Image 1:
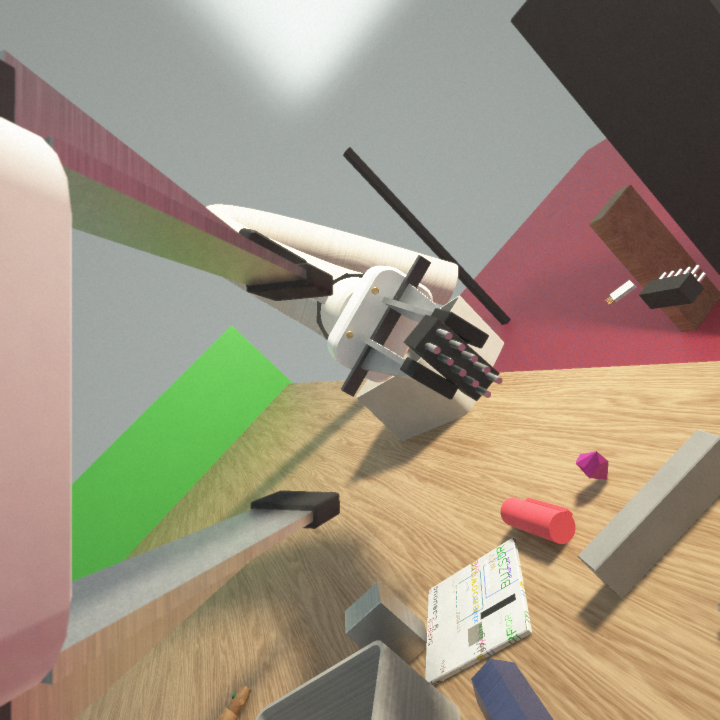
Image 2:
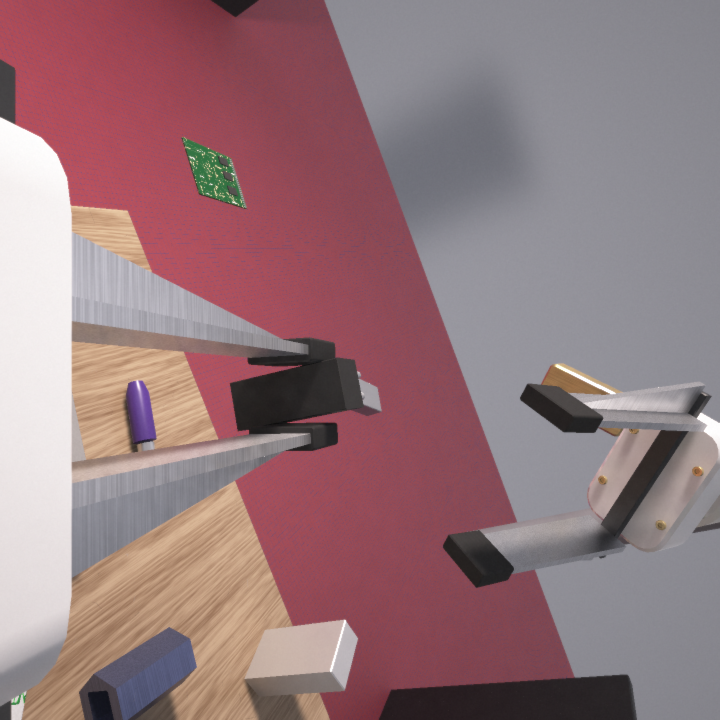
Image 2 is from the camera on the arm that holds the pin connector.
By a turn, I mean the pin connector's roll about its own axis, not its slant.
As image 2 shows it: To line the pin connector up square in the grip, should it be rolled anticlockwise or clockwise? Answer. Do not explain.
clockwise

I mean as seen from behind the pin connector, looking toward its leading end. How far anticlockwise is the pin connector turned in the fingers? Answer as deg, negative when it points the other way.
10

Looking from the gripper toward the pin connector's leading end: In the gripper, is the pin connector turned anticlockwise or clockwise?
anticlockwise

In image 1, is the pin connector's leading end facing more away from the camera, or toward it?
toward
